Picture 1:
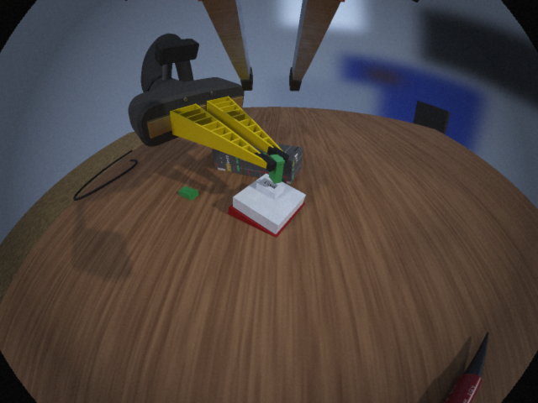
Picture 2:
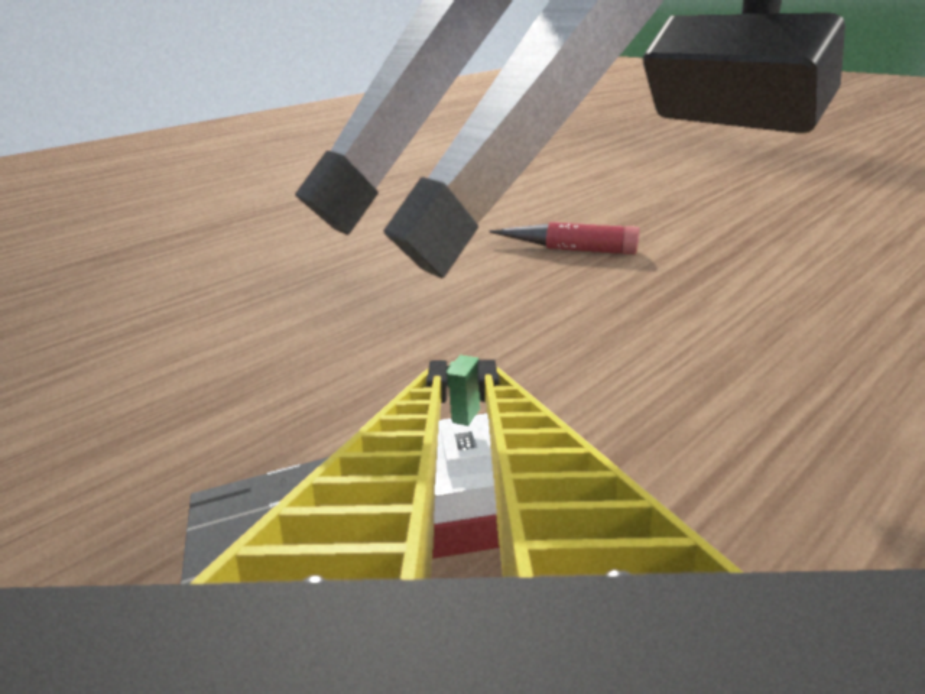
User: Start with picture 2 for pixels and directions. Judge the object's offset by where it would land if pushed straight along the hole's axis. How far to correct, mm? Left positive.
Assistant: 1 mm
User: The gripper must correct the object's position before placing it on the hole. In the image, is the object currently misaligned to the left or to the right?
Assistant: To the right
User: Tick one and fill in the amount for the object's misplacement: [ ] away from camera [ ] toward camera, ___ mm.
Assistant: Away from camera, 4 mm
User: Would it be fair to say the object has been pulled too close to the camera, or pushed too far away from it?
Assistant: pushed
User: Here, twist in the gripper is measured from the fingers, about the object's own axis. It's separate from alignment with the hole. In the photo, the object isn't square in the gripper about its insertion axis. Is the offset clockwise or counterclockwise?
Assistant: Clockwise
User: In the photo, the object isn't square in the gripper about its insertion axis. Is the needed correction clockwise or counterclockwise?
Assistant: Counterclockwise
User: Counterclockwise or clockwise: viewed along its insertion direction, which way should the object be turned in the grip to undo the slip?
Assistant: It should be turned counterclockwise in the grip.
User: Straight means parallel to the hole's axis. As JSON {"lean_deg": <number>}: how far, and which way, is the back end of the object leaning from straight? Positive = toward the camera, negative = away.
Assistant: {"lean_deg": 5}
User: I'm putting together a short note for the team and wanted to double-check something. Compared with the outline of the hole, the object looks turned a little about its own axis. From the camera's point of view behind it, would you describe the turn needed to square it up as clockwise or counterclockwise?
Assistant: Counterclockwise
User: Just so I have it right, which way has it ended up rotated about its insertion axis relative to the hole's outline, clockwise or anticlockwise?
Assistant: Clockwise
